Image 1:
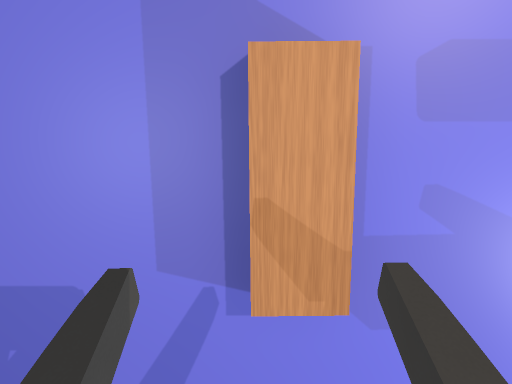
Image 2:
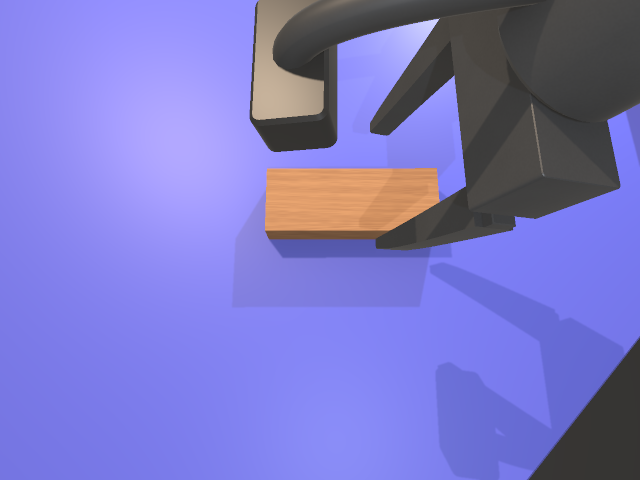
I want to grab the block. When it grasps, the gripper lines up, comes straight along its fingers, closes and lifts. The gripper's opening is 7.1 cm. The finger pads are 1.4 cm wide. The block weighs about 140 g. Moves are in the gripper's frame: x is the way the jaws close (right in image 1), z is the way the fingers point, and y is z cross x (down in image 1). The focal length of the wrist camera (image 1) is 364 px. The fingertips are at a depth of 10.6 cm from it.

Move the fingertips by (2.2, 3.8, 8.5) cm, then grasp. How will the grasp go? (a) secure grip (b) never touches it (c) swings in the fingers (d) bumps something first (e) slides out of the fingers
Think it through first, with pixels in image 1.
Open fingertips: (231, 220) and (361, 218)
Their height above the table: 2.6 cm
Way in: clear.
The fingers overlap it by 0.7 cm from their tips.
Width at the pads: 5.5 cm
Once gripped, the pads press on it head-on.
Weight: about 140 g
Center of mass: (298, 183)
The pads can hold that.
Answer: a

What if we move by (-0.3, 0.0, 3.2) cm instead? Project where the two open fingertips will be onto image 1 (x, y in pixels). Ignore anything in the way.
(150, 220) and (344, 216)

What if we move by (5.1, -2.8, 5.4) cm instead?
(294, 124) and (481, 120)

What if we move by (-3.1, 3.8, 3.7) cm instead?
(105, 286) and (269, 283)

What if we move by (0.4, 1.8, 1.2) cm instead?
(168, 293) and (373, 289)

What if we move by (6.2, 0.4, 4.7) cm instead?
(321, 202) and (496, 199)

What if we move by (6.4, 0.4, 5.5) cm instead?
(323, 193) and (489, 189)
